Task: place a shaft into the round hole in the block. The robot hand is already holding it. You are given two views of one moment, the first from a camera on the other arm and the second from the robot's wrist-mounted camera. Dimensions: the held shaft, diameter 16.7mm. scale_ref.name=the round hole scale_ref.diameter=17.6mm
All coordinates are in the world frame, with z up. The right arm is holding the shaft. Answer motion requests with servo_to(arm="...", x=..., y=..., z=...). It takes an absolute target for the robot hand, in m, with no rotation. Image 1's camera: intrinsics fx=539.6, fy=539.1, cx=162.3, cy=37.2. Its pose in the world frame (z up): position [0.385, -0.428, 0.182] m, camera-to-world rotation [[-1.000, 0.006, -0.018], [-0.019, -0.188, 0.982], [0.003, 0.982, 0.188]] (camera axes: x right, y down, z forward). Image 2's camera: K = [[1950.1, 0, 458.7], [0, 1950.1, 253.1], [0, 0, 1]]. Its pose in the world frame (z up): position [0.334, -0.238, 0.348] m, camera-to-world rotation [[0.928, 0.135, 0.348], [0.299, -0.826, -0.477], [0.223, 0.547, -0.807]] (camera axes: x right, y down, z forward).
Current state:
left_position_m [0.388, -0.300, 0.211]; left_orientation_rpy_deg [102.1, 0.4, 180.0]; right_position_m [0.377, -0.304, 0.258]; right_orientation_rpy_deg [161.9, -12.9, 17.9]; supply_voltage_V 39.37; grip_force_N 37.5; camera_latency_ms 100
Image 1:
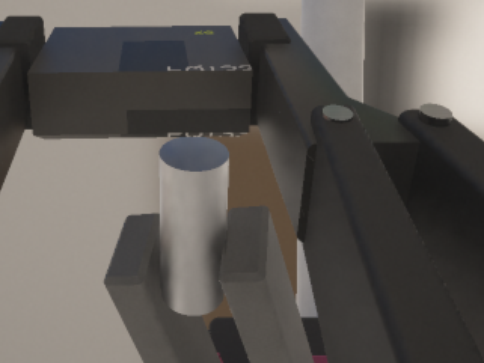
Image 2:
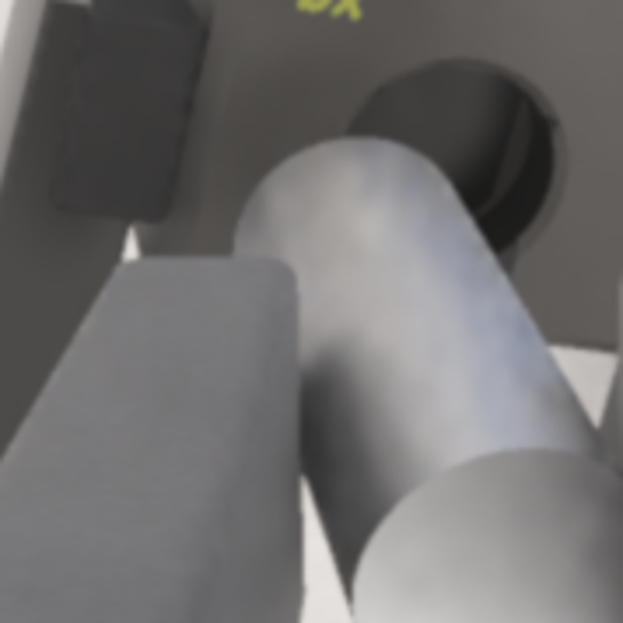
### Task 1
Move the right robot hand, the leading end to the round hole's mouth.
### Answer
servo_to(arm="right", x=0.386, y=-0.302, z=0.249)
